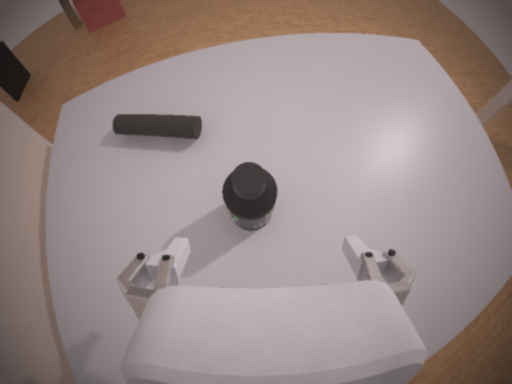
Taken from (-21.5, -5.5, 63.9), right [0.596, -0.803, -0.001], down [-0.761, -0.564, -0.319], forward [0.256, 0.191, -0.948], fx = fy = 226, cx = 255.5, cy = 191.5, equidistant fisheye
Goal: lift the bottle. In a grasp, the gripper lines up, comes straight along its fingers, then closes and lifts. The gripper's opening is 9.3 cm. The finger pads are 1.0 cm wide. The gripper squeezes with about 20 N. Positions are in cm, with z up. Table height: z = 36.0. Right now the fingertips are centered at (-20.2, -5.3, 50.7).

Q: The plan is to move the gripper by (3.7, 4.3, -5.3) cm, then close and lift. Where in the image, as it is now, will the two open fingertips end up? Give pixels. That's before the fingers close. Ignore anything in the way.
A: (197, 187) and (302, 187)

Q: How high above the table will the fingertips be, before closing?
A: 9.4 cm

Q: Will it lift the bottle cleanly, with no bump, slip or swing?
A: Yes

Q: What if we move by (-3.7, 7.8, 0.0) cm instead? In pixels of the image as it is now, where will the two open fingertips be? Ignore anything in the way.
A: (87, 213) and (204, 217)

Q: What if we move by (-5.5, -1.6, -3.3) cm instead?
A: (175, 317) and (301, 320)

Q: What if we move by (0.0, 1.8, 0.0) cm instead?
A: (168, 227) and (320, 227)

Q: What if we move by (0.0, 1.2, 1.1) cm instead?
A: (168, 229) and (333, 229)
